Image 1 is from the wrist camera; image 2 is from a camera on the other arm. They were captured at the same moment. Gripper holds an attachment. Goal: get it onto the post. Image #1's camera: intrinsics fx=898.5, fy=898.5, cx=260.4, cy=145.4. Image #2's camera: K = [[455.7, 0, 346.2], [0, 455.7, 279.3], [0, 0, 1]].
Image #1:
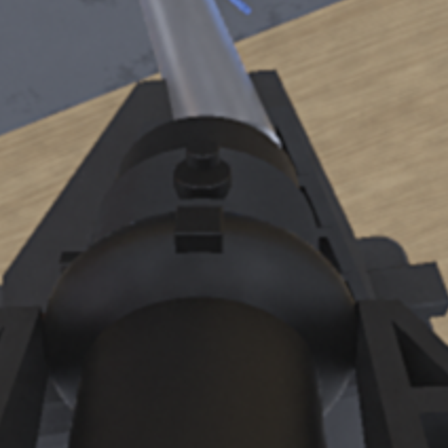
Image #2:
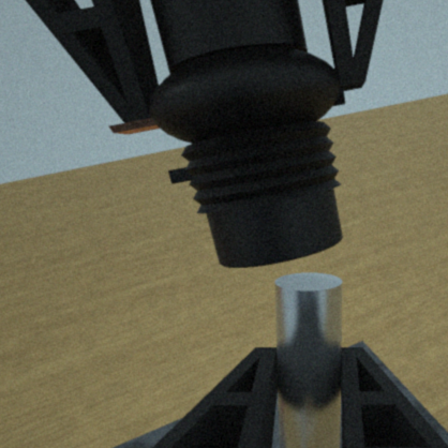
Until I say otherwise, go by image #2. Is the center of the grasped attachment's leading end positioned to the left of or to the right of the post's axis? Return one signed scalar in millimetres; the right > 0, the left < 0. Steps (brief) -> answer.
Leading end at (282, 250), post at (308, 281)
Gap along the axis ≈ 5.1 mm
Pushed straight on, it lands at (282, 281)
Its miss has a component of 26.0 px to the left
Scale that way ≈ 6.24 px/mm
Offset = 26.0 / 6.24 = 4.2 mm
Answer: -4.2
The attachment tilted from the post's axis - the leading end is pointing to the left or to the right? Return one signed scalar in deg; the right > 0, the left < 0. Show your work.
Leading end at (282, 250)
30 mm back along its center line: (235, 43)
If it were straight, that would be at (277, 40)
The difference has a component of 41.9 px to the left
At about 7.24 px/mm, that's 41.9 / 7.24 = 5.8 mm
Its tail end leans asin(5.8 / 30) = 11° that way, so its leading end points to the right
Answer: 11
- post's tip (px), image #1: (235, 162)
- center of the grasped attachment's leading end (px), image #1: (207, 192)
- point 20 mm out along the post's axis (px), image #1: (277, 276)
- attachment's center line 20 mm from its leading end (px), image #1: (202, 322)
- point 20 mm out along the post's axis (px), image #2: (307, 152)
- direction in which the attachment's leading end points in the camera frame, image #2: [0.18, 0.95, 0.27]
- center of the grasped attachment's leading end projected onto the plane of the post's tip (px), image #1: (199, 166)
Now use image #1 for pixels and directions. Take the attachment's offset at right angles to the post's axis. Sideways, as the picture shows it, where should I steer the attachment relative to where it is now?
Further right
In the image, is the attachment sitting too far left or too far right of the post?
Left
